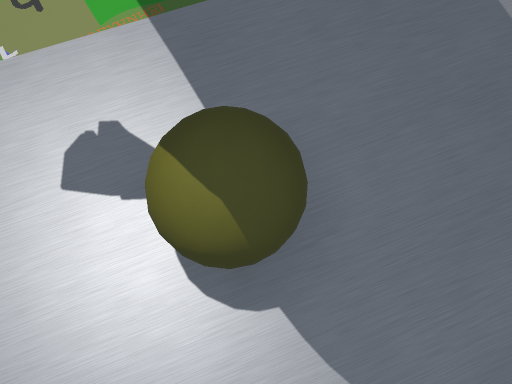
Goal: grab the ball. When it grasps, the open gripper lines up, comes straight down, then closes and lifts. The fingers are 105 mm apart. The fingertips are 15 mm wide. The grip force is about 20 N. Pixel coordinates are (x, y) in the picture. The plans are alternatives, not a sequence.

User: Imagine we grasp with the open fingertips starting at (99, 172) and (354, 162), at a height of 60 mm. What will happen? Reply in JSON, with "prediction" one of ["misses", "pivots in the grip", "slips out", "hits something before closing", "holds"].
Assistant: {"prediction": "slips out"}

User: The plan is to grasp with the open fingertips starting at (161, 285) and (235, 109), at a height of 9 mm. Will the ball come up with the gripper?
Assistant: Yes

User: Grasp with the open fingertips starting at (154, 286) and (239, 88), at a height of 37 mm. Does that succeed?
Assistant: Yes
